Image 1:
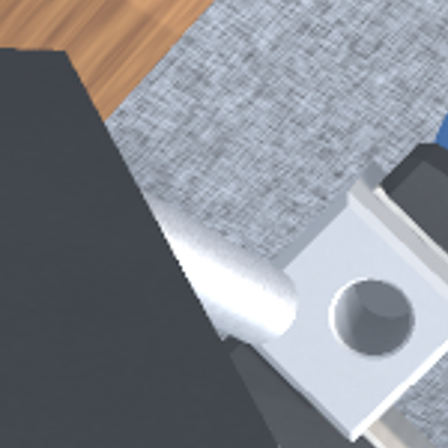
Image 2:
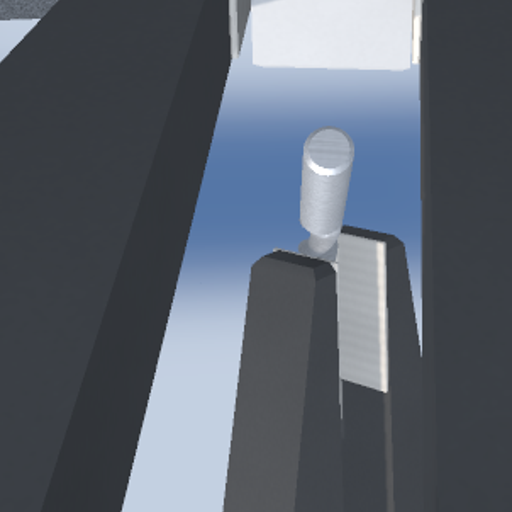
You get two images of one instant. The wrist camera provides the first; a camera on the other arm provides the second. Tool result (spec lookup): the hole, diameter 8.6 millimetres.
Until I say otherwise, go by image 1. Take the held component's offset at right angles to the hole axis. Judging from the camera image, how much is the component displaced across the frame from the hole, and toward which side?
8 mm toward the left
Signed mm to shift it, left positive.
-8 mm
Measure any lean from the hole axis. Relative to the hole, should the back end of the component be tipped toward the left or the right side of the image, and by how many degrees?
Toward the right side, 21.8 degrees
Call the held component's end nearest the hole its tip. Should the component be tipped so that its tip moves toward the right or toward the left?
Its tip should move toward the left.
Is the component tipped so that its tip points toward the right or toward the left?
Its tip points toward the right.
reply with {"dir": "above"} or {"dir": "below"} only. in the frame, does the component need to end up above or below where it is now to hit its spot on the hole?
{"dir": "below"}
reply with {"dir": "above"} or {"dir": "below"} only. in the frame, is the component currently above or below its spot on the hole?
{"dir": "above"}
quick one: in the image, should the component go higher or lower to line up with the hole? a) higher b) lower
b
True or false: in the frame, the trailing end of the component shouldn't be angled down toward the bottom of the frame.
False
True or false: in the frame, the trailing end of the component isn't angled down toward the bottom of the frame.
True
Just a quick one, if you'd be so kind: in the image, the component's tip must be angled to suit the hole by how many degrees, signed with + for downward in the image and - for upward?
-25.6°
